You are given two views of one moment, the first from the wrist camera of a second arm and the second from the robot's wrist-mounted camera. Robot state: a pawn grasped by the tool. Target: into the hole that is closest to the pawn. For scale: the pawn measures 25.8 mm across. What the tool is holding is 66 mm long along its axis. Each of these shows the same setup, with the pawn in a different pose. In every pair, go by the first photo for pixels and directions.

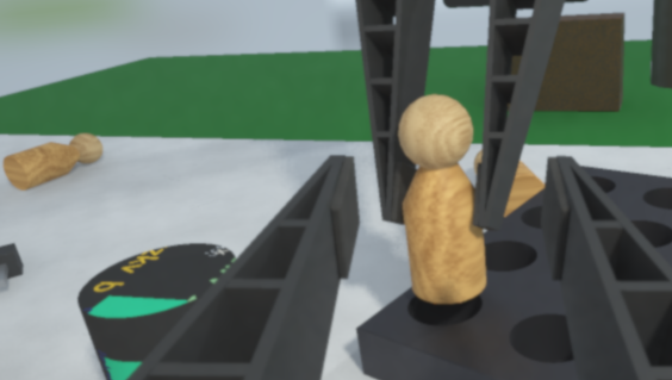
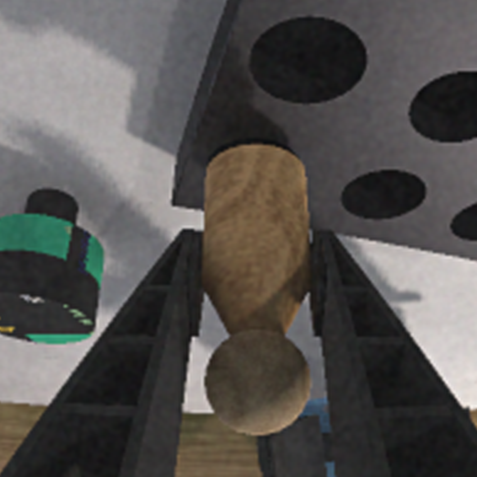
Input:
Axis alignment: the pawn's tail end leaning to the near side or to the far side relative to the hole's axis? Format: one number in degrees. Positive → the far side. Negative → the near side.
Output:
-1.1

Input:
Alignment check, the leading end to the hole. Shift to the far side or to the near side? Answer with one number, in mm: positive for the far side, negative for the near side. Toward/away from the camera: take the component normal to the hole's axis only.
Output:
-4.2

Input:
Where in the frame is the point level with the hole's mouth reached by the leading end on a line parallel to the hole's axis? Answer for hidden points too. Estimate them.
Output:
(450, 297)

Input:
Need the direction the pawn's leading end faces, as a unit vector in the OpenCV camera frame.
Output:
[0.08, 0.91, 0.42]

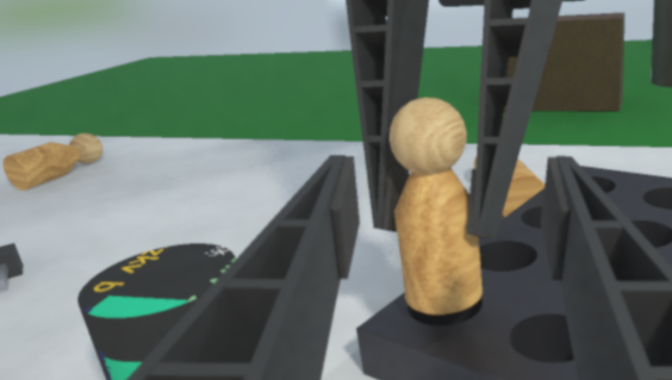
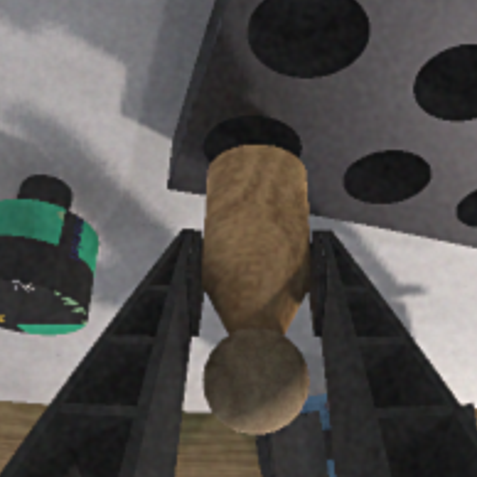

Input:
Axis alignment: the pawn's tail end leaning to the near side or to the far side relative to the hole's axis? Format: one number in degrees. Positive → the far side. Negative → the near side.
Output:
0.0

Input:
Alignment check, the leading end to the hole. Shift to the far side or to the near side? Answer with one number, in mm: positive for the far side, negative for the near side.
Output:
3.4

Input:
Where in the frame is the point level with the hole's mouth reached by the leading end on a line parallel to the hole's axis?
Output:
(445, 310)

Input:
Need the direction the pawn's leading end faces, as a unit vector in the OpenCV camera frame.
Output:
[0.09, 0.91, 0.40]

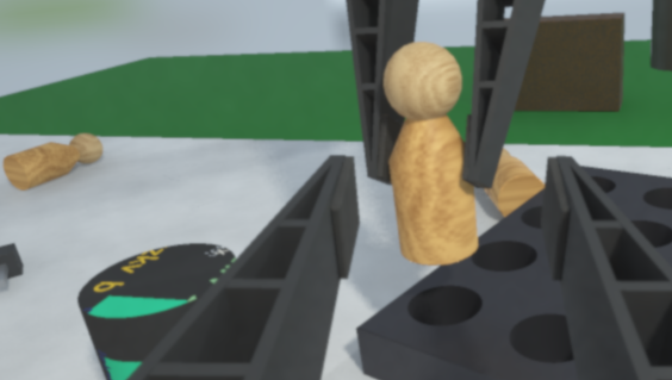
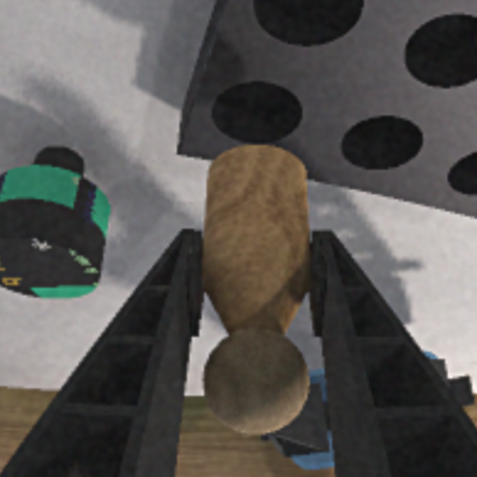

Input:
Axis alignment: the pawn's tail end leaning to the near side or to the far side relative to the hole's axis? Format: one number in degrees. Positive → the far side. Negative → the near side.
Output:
0.0

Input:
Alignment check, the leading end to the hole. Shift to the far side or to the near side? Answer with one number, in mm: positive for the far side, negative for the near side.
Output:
0.0

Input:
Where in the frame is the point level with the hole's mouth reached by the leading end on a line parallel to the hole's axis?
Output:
(444, 304)

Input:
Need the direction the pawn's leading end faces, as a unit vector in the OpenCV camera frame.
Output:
[0.09, 0.91, 0.40]
